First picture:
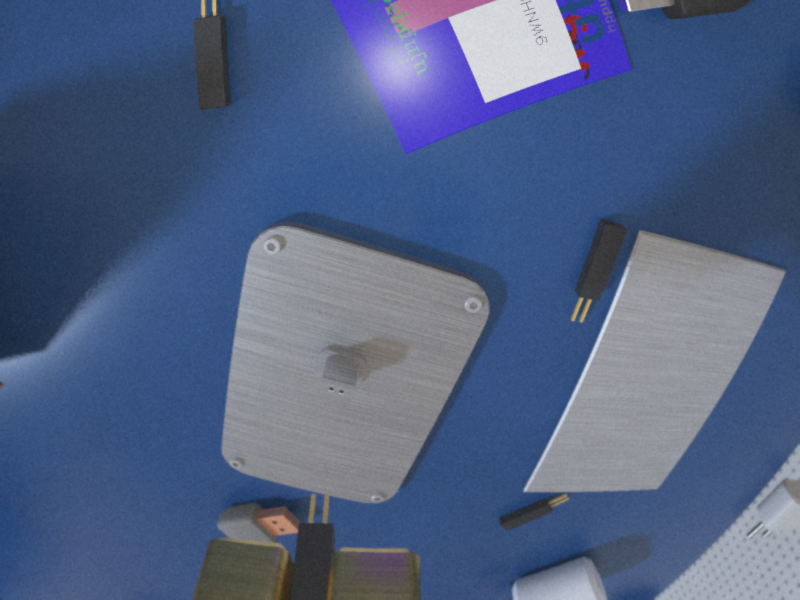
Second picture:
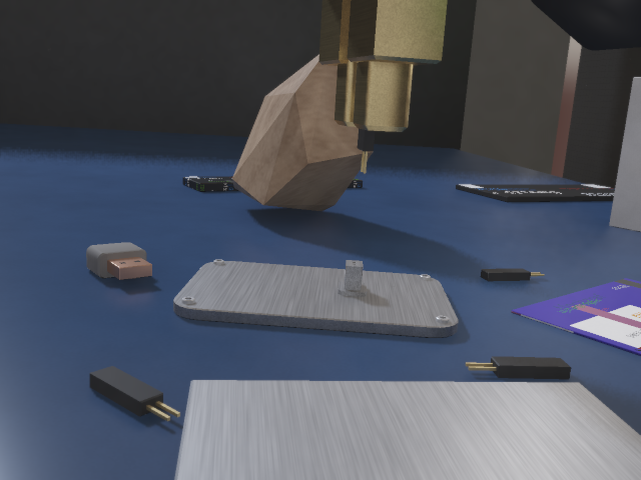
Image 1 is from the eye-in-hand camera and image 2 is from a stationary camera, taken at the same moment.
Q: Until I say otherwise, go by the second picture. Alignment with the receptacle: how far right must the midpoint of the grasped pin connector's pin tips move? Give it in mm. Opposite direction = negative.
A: -0.5
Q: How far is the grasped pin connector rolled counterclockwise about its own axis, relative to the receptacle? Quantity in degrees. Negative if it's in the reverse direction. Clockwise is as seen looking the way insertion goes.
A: 18
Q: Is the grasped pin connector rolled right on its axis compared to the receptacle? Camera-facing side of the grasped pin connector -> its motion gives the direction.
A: yes
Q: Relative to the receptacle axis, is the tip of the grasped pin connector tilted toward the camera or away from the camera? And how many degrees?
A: 2° away
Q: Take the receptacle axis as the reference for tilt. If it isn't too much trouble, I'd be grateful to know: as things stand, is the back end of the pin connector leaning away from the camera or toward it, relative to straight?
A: Toward
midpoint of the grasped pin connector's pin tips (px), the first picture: [320, 495]
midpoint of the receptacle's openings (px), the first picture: [336, 390]
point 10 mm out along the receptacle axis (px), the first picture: [331, 419]
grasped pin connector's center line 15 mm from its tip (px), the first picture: [314, 564]
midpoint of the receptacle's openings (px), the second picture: [354, 263]
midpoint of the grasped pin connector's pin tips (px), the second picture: [363, 172]
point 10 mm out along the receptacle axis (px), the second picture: [356, 234]
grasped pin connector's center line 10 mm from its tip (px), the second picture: [365, 142]
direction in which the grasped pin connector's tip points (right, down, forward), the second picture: [-0.07, 0.96, 0.26]
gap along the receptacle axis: 31.4 mm
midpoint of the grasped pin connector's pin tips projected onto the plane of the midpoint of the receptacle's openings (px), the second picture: [355, 263]
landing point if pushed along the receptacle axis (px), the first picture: [337, 389]
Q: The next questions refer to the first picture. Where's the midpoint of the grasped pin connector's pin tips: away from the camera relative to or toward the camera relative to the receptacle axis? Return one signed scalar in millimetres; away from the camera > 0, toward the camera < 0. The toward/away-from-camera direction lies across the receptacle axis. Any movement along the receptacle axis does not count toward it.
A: -0.5
